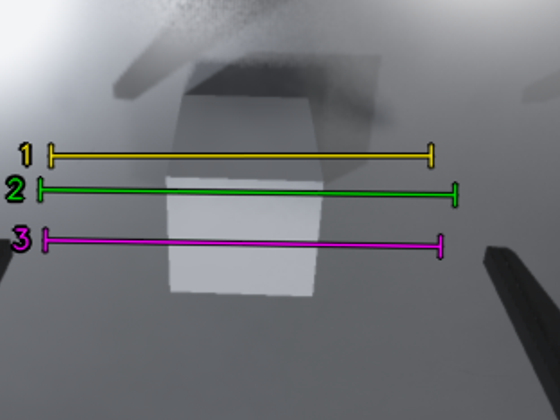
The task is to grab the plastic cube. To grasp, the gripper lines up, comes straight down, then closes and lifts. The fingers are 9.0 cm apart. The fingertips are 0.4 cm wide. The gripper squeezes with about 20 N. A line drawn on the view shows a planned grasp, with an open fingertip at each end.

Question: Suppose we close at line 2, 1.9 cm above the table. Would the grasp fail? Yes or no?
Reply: No
